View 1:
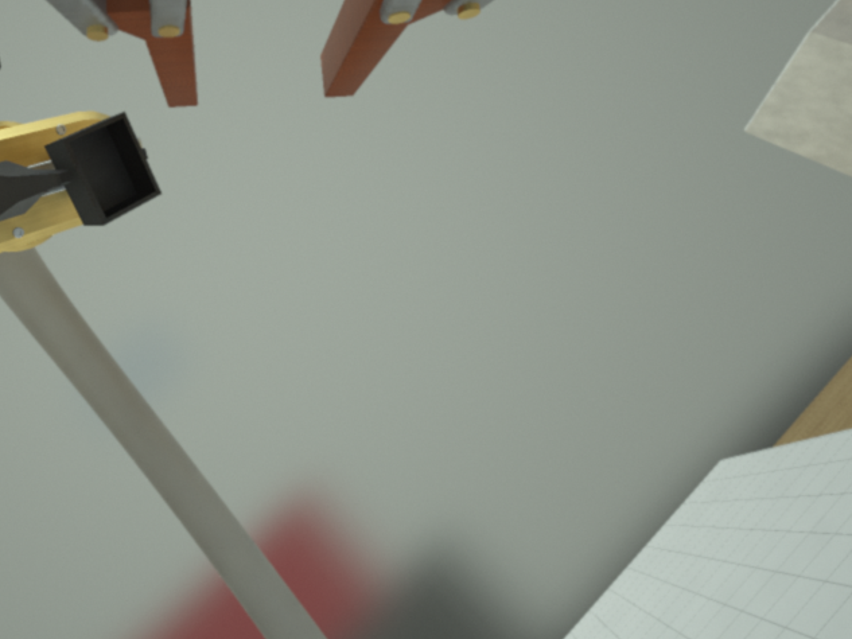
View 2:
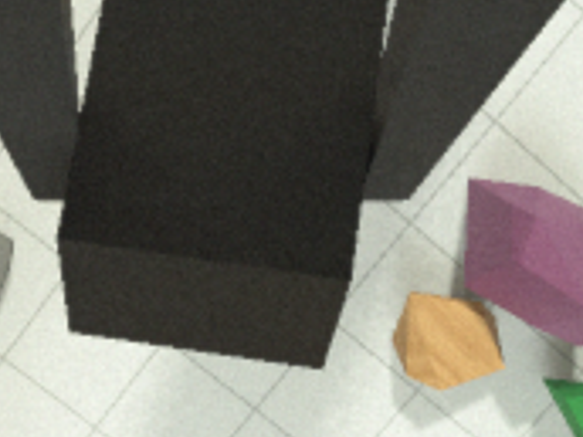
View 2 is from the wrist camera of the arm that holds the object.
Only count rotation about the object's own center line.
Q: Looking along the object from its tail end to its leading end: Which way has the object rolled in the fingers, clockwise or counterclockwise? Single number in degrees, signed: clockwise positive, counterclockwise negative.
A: 9
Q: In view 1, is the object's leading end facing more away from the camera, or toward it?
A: toward
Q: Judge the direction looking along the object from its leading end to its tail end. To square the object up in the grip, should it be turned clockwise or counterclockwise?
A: clockwise
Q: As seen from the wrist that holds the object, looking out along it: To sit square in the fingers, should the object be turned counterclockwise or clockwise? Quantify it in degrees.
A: 9 deg counterclockwise
